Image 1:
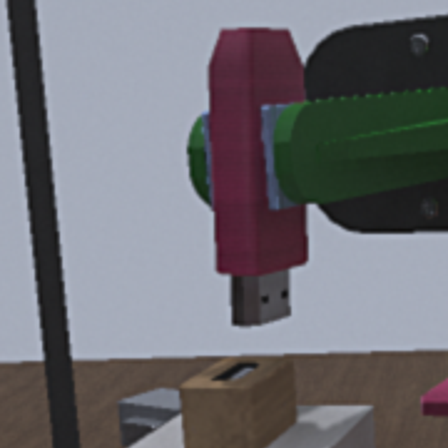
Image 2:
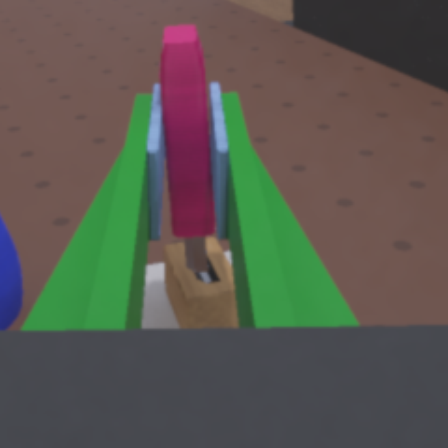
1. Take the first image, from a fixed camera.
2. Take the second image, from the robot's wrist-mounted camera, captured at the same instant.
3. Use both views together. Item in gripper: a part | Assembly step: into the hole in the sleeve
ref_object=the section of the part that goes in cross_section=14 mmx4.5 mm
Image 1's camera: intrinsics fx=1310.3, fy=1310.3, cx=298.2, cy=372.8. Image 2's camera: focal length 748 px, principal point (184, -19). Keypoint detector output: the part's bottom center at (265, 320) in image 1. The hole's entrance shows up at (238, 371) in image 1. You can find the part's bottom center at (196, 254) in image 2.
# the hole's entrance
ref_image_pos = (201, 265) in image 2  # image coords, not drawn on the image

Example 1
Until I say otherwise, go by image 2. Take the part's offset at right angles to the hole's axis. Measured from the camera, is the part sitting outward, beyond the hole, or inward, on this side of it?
Inward

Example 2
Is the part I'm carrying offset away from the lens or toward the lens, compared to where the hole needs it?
It's offset toward the lens.

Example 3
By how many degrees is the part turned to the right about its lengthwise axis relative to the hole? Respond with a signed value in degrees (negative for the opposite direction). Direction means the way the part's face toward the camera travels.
-14

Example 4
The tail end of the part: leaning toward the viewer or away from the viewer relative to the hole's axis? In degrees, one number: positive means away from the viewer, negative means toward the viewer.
-1

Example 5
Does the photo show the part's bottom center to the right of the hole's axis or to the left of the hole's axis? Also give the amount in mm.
left, 1.0 mm

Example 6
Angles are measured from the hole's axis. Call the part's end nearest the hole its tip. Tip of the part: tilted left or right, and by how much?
Right by 2°

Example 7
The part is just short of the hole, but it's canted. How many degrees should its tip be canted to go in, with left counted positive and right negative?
+2°
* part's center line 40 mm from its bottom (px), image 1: (257, 84)
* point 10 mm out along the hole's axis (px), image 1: (233, 313)
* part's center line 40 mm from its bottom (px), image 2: (183, 76)
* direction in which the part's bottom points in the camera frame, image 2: [0.07, 0.98, 0.20]
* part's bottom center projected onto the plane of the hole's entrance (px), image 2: (197, 285)
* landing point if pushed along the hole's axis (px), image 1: (267, 362)

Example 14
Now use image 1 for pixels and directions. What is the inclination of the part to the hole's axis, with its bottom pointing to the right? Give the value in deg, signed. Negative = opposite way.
-2
